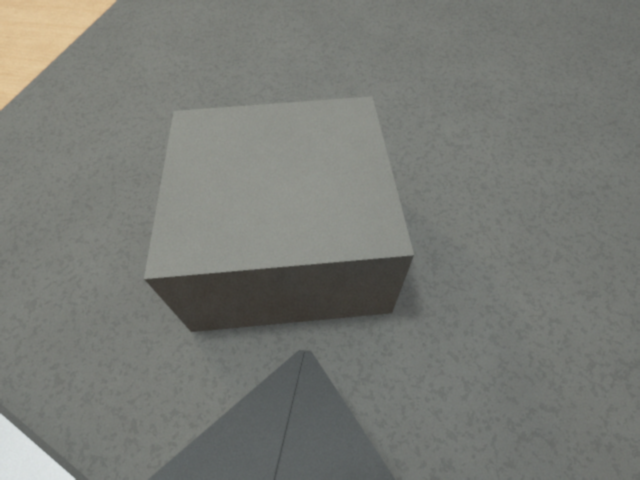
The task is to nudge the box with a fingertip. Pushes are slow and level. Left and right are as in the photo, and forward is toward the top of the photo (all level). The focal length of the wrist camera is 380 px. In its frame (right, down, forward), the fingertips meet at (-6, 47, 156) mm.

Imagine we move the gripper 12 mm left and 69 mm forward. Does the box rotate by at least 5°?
No.

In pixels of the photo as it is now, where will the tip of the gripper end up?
(283, 218)

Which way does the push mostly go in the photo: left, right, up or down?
up

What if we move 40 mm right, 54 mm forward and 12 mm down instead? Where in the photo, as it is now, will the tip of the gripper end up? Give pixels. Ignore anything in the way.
(385, 255)

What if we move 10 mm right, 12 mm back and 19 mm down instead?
(329, 394)

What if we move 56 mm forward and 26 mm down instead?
(309, 265)

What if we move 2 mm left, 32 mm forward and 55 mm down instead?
(308, 326)
